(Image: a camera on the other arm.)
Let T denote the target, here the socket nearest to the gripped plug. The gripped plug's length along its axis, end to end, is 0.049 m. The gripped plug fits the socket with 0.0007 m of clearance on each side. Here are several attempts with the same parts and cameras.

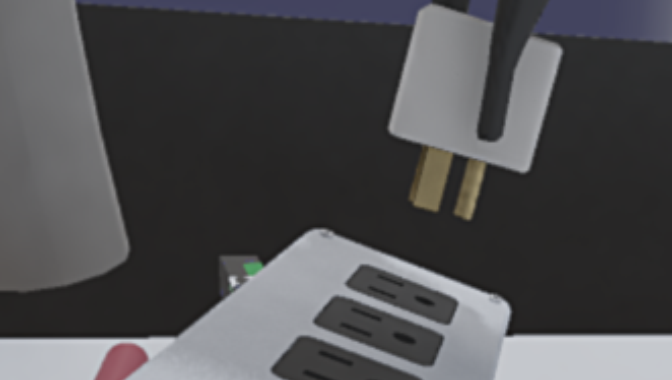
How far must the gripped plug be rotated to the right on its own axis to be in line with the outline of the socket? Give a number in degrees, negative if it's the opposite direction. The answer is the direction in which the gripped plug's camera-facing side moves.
-12
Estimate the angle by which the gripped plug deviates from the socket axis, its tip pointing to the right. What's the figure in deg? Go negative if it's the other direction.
+5
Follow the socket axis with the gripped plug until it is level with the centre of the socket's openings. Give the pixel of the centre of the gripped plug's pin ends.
x=410, y=295

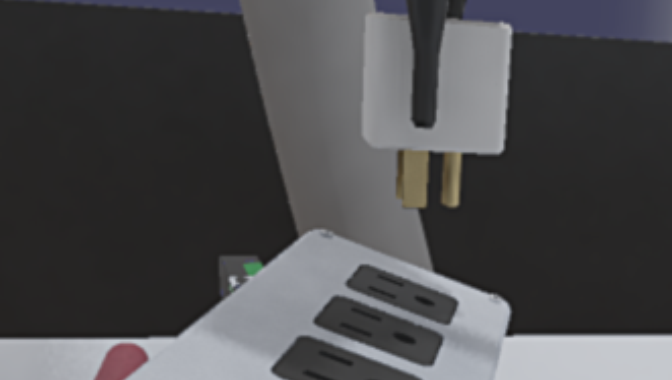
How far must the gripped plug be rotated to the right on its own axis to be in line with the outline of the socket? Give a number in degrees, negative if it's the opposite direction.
-17
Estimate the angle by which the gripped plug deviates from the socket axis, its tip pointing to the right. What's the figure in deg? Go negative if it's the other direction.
+17
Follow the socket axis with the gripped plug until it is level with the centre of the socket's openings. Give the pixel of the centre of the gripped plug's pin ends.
x=401, y=279
